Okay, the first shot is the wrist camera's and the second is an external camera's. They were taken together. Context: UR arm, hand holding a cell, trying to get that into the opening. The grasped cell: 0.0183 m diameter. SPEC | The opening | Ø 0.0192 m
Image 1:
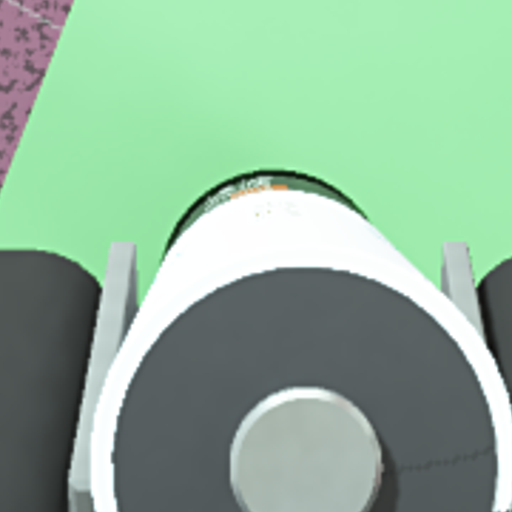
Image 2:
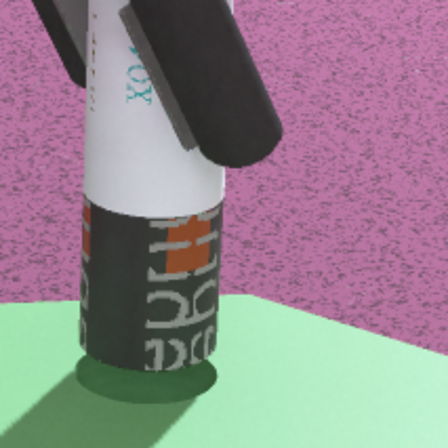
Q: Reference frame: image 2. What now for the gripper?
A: It's lined up and straight, so slide it straight in.
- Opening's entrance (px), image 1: [273, 285]
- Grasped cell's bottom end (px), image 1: [275, 290]
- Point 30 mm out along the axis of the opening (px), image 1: [284, 334]
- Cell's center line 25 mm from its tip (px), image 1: [283, 333]
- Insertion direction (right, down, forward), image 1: [-0.03, 0.09, 1.00]
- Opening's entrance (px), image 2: [146, 372]
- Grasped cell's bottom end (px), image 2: [147, 343]
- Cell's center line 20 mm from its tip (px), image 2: [153, 204]
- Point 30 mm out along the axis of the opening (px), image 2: [155, 163]
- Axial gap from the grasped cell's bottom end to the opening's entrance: 4.2 mm
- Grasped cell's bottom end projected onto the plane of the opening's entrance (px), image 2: [146, 372]
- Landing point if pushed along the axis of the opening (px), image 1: [274, 285]
